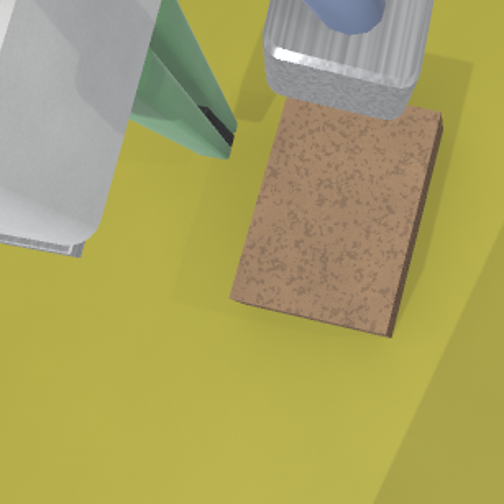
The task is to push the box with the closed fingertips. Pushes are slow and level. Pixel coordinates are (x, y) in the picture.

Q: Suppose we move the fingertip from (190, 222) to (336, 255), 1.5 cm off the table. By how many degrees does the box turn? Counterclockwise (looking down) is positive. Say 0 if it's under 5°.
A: 30
